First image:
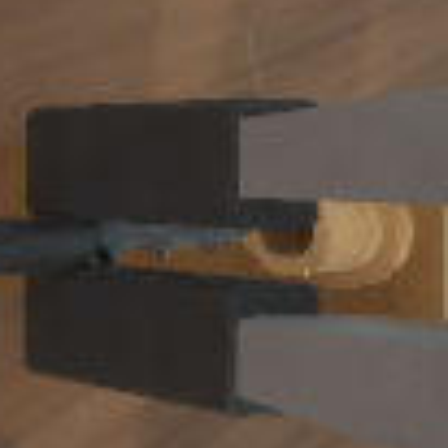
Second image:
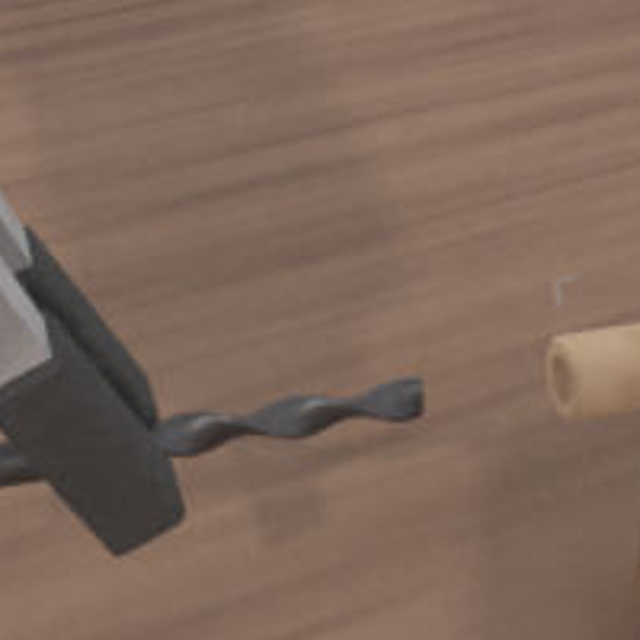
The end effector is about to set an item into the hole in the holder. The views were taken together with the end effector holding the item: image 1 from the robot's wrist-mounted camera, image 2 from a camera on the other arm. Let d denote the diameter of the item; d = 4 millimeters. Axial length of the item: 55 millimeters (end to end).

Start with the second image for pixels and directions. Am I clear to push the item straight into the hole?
Yes. It's lined up and straight, so guide it straight in.
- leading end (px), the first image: x=230, y=231
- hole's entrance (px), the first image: x=286, y=233
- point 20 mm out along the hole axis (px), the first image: x=202, y=240
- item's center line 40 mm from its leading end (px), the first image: x=10, y=246
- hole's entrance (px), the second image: x=560, y=379
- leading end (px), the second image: x=420, y=397
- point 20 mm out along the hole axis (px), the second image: x=358, y=411
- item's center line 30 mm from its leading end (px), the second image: x=100, y=448
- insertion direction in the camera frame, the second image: [0.96, -0.13, 0.25]
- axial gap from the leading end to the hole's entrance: 13.8 mm
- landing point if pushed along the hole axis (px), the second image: x=558, y=375
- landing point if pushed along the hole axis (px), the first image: x=286, y=227
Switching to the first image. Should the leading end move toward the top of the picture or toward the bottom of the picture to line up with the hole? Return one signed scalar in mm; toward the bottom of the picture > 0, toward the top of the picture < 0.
0.6
